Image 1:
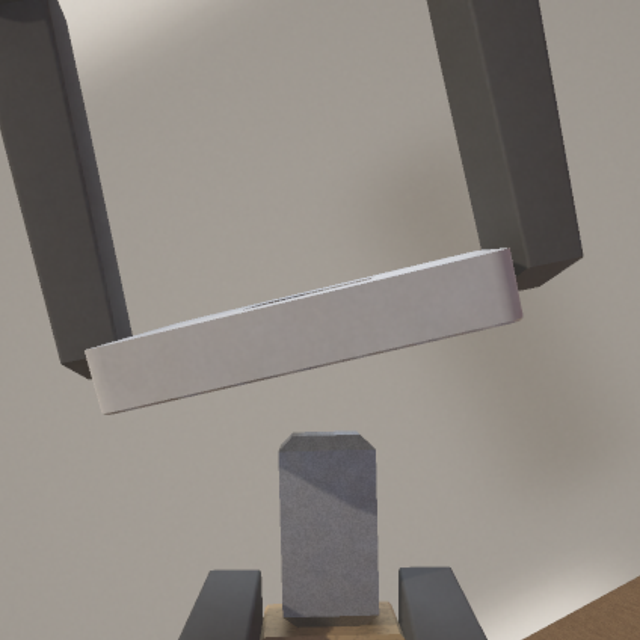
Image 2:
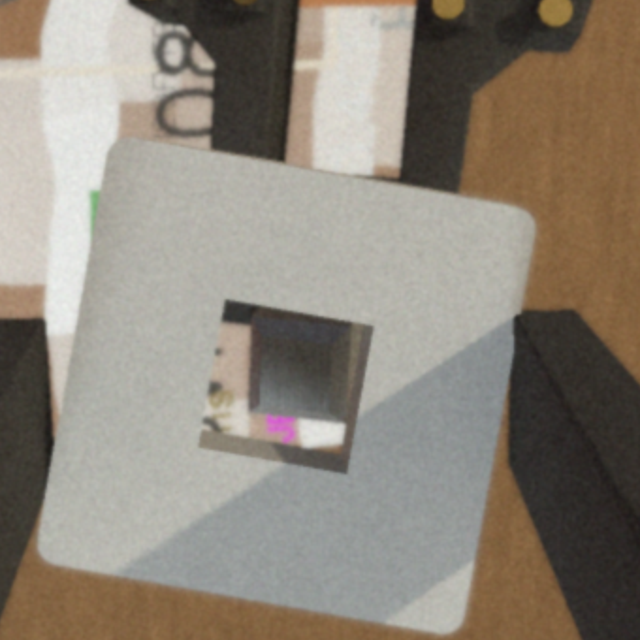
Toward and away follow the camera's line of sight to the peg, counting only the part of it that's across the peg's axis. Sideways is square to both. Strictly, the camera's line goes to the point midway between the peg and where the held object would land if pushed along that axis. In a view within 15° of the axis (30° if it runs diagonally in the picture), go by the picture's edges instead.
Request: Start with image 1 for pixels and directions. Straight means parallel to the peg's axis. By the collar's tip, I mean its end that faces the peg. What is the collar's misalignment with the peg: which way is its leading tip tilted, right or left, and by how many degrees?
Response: Right, 12 degrees
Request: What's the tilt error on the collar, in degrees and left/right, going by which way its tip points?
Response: 12° right
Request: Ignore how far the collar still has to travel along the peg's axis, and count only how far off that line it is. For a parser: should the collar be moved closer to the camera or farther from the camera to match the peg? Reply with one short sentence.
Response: It should be moved farther from the camera.
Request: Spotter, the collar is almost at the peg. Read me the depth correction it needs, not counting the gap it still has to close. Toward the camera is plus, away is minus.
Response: -4 mm
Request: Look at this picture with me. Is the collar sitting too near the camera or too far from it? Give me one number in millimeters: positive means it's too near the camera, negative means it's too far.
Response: +4 mm
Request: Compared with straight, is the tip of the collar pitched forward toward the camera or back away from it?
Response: The tip is pitched back away from the camera.
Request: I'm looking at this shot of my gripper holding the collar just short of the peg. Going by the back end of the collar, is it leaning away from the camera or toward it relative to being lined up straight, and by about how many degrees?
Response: Toward the camera, 6°
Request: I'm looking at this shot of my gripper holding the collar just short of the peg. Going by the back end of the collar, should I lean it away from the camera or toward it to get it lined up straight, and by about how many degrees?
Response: Away from the camera, 6°
